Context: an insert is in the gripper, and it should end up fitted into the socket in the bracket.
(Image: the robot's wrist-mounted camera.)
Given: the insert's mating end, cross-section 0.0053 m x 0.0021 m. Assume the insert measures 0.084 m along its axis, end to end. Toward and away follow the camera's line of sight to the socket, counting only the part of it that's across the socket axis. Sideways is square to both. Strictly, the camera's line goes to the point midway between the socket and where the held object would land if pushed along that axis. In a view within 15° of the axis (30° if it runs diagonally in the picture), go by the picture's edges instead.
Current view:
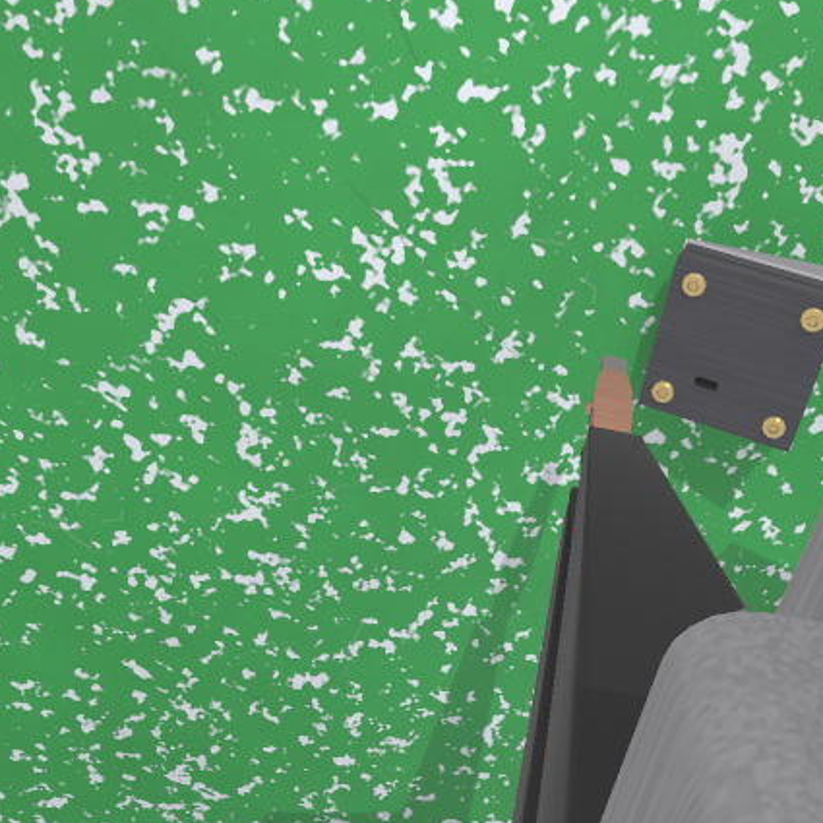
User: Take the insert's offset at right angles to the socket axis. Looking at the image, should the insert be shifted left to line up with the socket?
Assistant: No
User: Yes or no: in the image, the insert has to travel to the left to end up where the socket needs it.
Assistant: No
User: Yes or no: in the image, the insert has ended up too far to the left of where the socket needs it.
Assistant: Yes
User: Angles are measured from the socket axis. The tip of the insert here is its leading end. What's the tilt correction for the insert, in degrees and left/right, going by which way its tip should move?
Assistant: 13° right
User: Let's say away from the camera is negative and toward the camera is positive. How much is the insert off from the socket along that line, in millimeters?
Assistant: +5.4 mm
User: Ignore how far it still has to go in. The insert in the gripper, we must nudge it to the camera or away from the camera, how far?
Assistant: Away from the camera, 5.4 mm.
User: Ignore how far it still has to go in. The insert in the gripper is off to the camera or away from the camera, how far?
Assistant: To the camera, 5.4 mm.
